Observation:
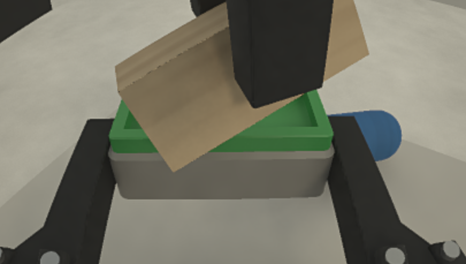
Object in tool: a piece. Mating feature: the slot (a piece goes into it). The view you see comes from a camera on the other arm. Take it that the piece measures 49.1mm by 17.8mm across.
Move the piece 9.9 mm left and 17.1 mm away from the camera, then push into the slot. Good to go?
No. Tilt the piece's back end 25° right and 3° towards the camera, pivoting on its leading end. Twist it 20° clockwise, as seen from its back end. Then make that move, and guide it straight in.
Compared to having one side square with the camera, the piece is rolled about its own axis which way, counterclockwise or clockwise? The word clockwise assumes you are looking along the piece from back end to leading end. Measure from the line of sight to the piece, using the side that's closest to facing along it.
Counterclockwise
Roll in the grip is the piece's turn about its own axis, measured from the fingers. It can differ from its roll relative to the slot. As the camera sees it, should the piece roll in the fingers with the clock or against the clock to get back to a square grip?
with the clock
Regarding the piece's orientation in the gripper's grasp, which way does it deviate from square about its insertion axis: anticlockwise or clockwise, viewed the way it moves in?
Anticlockwise
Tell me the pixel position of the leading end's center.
[260, 95]
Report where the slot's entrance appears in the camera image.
[220, 104]
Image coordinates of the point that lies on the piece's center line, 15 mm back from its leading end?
[233, 37]
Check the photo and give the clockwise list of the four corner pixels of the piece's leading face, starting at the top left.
[159, 135], [326, 37], [369, 54], [173, 172]
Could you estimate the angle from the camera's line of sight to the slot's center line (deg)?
55
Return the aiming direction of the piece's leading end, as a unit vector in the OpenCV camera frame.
[0.42, 0.73, 0.54]
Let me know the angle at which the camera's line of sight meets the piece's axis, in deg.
61
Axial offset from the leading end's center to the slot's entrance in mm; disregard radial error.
14.7 mm
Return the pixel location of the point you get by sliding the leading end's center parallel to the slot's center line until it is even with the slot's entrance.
[257, 145]
